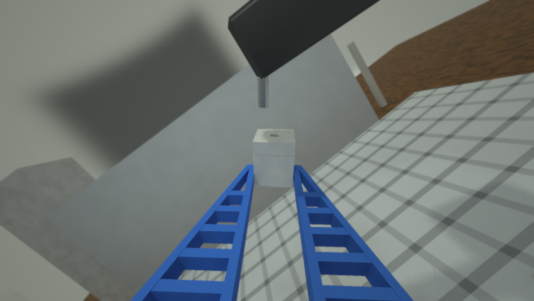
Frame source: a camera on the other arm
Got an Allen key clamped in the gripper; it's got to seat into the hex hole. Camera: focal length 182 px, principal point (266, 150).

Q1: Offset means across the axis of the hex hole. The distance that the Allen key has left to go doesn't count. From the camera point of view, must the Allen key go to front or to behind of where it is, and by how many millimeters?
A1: To behind, 7 mm

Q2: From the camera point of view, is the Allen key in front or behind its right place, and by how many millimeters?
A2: In front, 7 mm

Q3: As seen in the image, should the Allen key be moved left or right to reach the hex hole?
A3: Right

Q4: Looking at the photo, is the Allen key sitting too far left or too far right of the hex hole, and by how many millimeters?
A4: Too far left, 5 mm

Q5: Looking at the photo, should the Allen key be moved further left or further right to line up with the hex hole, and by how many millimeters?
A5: Further right, 5 mm
